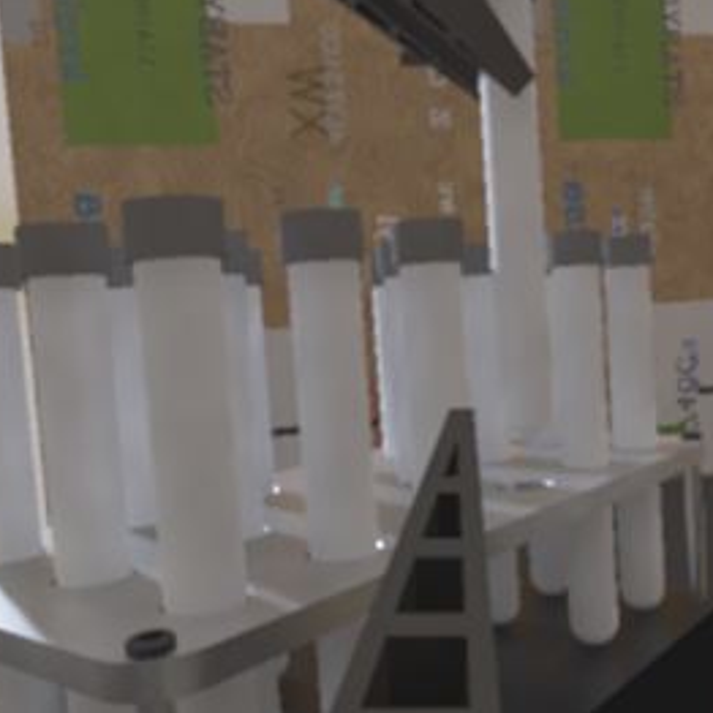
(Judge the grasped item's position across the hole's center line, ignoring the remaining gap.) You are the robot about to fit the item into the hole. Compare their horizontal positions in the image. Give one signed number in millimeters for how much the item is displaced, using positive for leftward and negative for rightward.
-2 mm

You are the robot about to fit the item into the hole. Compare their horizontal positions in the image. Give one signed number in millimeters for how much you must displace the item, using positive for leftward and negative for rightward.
+2 mm

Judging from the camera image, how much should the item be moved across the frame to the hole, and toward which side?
2 mm toward the left
